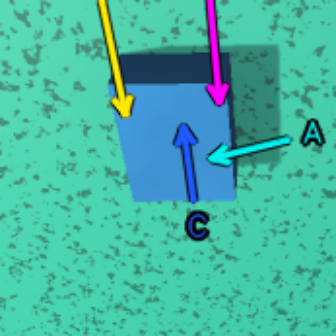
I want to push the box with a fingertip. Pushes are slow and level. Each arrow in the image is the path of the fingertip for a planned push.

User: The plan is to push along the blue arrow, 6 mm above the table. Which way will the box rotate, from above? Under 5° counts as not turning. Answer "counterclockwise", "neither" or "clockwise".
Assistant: neither
